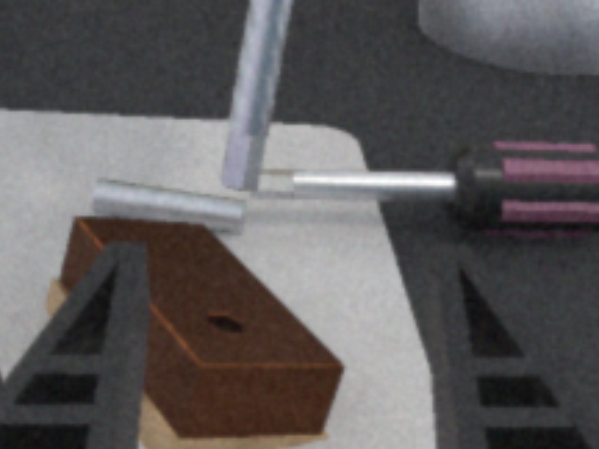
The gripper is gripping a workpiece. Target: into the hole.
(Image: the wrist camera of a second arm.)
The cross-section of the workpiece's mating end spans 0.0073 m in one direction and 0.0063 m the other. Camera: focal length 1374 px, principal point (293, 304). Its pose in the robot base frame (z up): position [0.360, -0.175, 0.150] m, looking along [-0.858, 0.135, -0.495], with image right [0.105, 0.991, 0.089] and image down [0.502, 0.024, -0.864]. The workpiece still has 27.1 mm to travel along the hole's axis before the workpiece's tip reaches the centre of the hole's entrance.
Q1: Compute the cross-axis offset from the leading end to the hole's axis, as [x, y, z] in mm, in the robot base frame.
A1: [-1.9, 5.0, -1.2]
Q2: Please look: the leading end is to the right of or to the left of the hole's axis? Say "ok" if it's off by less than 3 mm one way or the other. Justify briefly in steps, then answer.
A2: Leading end at (238, 187), hole at (226, 322)
Gap along the axis ≈ 27.1 mm
Pushed straight in, it lands at (200, 321)
Its miss has a component of 25.2 px to the left
Scale that way ≈ 5.38 px/mm
Offset = 25.2 / 5.38 = 4.7 mm
So: left
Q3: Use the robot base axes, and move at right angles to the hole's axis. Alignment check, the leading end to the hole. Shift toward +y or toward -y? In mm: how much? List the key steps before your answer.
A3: Move to the right ≈ 4.7 mm, along [0.20, 0.96, -0.18]
Move further from the camera ≈ 2.9 mm, along [-0.98, 0.18, -0.12]
y: 4.7 × 0.96 + 2.9 × 0.18 = 5.0 mm
So: +y, 5.0 mm
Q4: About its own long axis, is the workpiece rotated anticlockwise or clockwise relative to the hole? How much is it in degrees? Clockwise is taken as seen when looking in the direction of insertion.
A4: Can't tell exactly from this view: probably between 1° clockwise and 31° anticlockwise. I'd look again from closer, or from another side.
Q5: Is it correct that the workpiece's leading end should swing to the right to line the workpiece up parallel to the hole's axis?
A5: no
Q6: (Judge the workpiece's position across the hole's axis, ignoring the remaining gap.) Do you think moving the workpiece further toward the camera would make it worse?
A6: Yes
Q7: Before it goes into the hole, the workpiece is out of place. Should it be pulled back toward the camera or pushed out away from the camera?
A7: Pushed out
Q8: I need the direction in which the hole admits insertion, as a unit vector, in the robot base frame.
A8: [0.08, -0.20, -0.98]
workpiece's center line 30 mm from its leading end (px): (268, 17)
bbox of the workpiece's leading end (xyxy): [222, 183, 254, 191]
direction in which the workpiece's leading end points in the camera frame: [-0.18, 0.95, 0.26]
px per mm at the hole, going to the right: 5.3
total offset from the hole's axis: 5.5 mm
